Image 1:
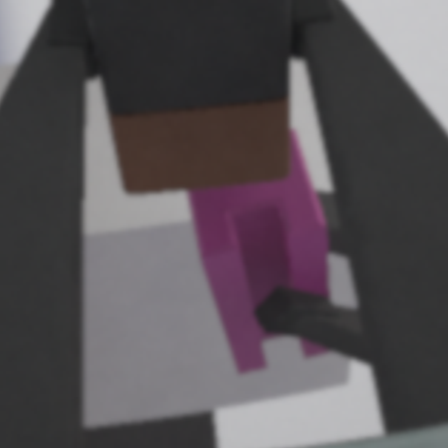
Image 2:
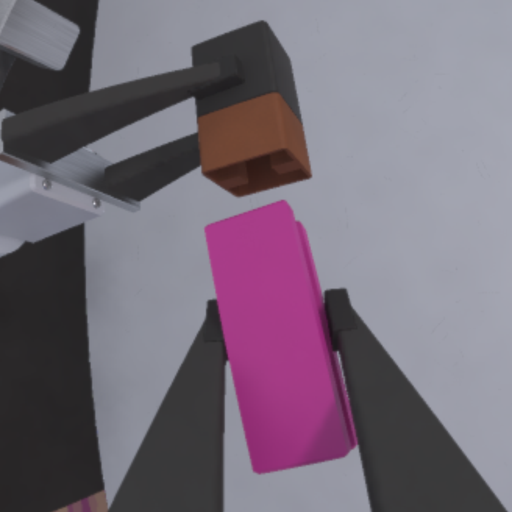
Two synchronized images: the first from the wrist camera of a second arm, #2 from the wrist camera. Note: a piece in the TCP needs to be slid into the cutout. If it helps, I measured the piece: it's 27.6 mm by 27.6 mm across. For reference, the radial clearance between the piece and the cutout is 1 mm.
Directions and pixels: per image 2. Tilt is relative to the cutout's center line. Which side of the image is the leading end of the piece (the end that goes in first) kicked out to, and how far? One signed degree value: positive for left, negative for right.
4°
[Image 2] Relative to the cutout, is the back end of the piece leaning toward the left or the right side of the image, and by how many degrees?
Toward the right side, 4 degrees
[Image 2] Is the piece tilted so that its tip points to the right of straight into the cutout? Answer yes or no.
no
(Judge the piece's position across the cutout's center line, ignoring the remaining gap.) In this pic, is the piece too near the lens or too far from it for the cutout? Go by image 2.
Too near
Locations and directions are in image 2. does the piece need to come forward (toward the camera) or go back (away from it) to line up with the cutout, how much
back, 8.6 mm
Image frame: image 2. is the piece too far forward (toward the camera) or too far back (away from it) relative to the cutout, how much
too far forward, 8.6 mm
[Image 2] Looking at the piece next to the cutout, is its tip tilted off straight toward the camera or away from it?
Its tip is tilted off away from the camera.
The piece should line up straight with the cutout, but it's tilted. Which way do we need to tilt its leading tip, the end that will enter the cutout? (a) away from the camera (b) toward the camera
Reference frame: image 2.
b
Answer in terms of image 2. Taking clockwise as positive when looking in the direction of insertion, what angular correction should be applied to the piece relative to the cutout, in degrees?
-5°
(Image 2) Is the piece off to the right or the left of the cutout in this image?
The left
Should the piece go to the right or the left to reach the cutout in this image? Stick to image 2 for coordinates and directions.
The right
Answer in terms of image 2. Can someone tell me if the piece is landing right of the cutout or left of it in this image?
It's landing left of it.
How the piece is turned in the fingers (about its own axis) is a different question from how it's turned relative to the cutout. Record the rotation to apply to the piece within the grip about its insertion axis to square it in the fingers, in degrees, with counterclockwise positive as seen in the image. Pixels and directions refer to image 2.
-15°
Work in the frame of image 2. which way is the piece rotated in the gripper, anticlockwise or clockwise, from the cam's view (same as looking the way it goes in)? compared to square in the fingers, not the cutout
anticlockwise
